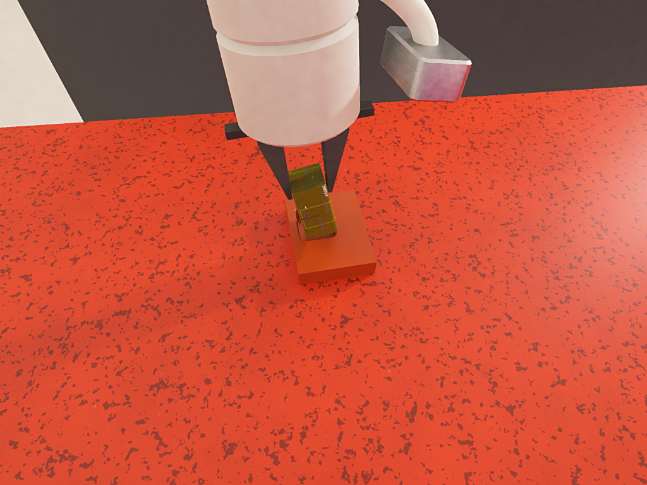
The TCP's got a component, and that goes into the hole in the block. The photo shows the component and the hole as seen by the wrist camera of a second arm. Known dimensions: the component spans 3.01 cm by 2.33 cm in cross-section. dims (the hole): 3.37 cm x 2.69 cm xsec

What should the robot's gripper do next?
Tilt the component's top 13.6° to the right and 12.9° toward the viewer, pivoting on its lower end. Move the component 0.0033 m to the left and 0.0083 m away from the viewer. Then guide it straight in.
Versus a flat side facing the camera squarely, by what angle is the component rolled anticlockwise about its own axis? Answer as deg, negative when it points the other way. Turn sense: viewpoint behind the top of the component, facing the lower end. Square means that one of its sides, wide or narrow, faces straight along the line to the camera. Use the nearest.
-1.3
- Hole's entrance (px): [315, 221]
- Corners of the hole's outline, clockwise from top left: [294, 206], [328, 202], [336, 236], [301, 241]
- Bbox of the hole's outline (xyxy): [294, 202, 336, 241]
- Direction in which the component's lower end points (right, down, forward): [0.22, 0.73, 0.65]
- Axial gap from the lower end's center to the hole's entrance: 0.0080 m
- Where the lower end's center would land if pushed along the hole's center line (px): [319, 229]
